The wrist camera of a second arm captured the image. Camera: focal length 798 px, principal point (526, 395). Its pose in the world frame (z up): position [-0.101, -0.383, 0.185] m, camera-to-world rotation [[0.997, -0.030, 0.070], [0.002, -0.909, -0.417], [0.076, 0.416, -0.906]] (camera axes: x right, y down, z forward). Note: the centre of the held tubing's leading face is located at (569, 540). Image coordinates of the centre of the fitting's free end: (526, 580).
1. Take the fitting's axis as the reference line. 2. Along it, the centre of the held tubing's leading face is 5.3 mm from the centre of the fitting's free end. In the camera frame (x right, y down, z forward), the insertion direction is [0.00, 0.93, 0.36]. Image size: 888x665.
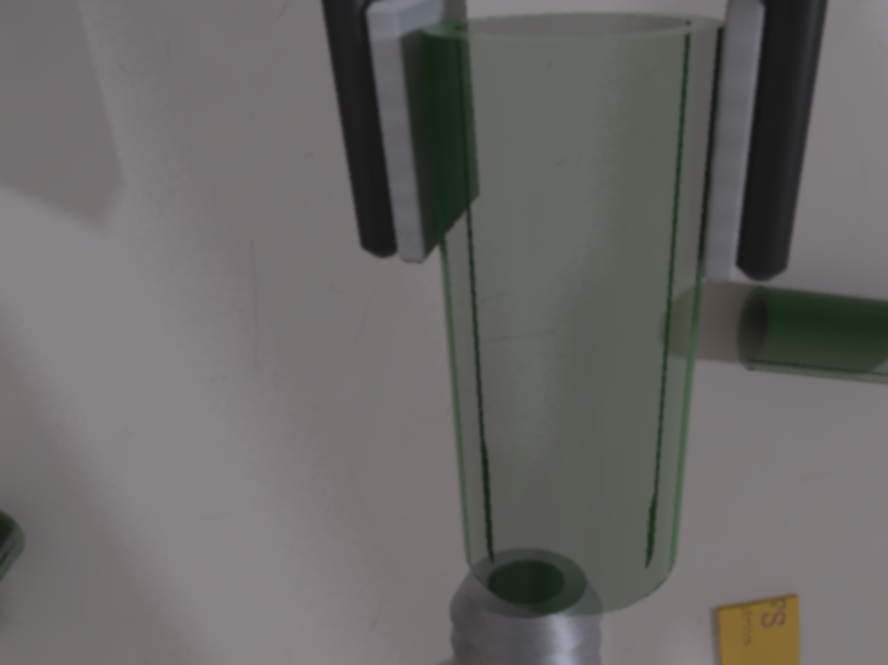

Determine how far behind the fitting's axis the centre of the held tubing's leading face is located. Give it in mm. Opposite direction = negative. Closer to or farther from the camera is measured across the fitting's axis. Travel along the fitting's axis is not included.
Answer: -1.1
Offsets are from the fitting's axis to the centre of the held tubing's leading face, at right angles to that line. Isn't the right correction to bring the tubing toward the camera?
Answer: No
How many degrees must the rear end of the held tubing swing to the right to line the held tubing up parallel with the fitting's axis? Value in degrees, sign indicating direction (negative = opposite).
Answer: 1
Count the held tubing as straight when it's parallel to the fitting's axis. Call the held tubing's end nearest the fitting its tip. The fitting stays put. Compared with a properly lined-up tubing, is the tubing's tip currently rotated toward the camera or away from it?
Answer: The tip is rotated 9° away from the camera.
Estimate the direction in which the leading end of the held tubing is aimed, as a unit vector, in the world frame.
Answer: [0.03, -1.00, -0.09]
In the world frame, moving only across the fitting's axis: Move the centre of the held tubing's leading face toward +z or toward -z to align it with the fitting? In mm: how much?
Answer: -z, 1.5 mm
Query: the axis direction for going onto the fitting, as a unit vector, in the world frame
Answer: [0.00, -1.00, 0.06]
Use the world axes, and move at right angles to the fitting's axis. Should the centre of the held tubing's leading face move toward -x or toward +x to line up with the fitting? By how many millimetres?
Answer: -x, 4.1 mm
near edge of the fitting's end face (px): (524, 618)
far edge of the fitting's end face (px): (527, 548)
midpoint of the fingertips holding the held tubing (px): (576, 235)
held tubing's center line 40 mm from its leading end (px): (571, 100)
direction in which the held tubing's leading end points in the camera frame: [0.02, 0.87, 0.50]
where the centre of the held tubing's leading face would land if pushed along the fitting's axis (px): (568, 587)
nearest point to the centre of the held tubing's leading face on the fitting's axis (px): (525, 534)
